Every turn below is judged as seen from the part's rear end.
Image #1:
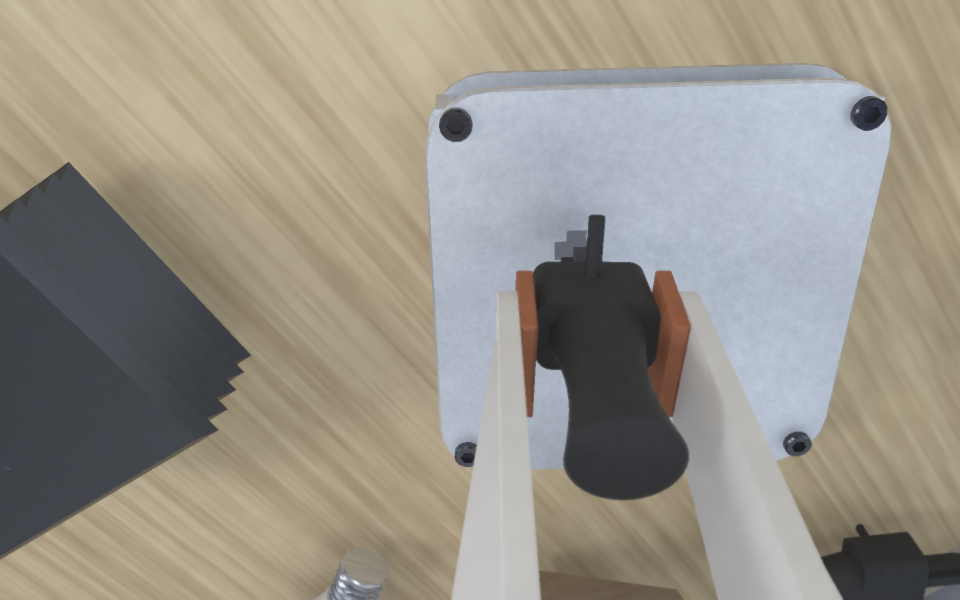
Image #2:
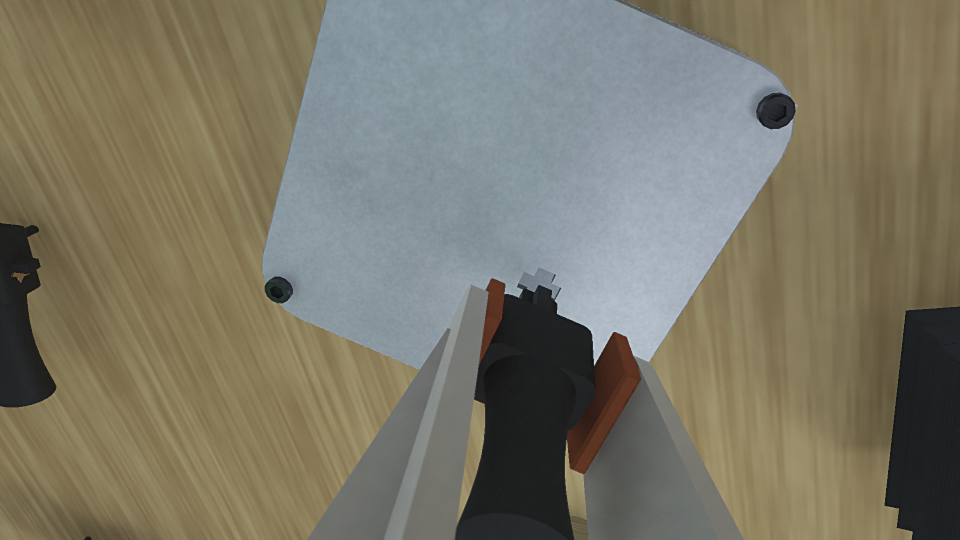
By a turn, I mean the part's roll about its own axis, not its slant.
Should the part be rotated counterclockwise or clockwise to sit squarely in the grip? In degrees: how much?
0°

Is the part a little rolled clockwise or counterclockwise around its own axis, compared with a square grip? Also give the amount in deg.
0°

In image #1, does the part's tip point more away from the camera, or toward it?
Away
